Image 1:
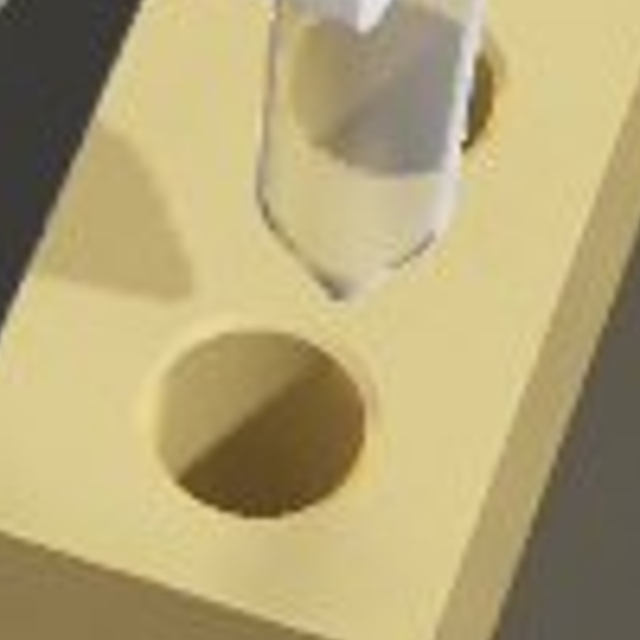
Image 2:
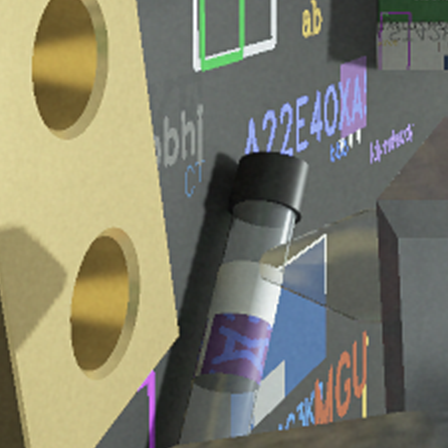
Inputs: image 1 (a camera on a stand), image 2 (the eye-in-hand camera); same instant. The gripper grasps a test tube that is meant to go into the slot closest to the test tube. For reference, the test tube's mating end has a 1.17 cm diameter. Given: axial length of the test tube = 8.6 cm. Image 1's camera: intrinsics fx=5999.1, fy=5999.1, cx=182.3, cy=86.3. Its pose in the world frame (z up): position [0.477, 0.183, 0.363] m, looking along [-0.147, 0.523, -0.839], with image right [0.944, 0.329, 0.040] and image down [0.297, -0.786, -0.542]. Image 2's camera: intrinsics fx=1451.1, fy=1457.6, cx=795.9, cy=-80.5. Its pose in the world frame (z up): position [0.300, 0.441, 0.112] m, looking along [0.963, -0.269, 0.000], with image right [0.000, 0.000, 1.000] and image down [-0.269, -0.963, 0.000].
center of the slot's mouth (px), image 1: x=258, y=415
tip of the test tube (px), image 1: x=343, y=280
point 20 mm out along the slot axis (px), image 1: x=275, y=247
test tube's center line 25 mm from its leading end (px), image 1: x=370, y=51
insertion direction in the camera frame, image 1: [-0.04, 0.54, 0.84]
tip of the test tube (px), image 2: x=264, y=265
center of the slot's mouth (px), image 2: x=106, y=302
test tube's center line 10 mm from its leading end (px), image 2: x=359, y=265
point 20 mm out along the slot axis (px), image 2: x=300, y=302
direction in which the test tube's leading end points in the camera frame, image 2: [-1.00, 0.00, 0.00]
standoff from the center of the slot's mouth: 15.1 mm
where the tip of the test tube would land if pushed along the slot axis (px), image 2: x=120, y=265
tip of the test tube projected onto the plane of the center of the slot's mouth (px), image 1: x=327, y=406
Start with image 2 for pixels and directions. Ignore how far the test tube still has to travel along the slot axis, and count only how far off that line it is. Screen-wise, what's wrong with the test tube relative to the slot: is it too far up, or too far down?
It's too far up on the screen.
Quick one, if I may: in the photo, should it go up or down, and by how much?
Down, 3.8 mm
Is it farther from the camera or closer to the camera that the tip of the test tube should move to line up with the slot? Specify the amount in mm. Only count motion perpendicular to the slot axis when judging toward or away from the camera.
closer, 2.2 mm
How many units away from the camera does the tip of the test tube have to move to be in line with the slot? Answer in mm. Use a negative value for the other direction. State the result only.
-2.2
